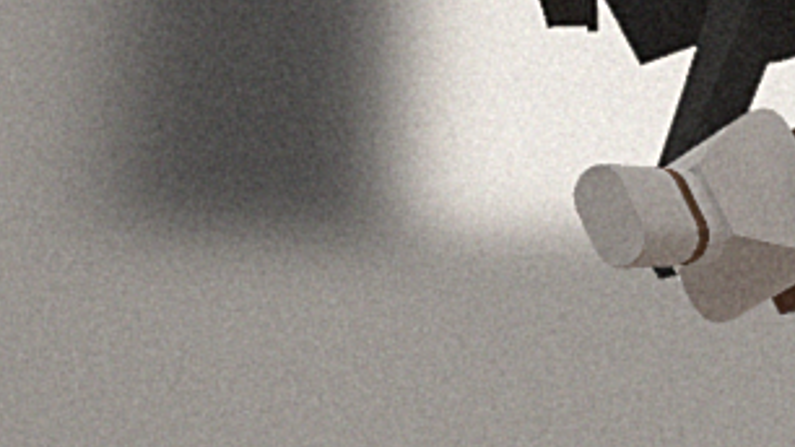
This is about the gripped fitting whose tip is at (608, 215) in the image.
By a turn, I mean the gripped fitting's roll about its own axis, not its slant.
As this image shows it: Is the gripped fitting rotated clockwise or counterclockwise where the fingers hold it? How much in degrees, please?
counterclockwise, 15°
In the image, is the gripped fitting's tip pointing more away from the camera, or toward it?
toward
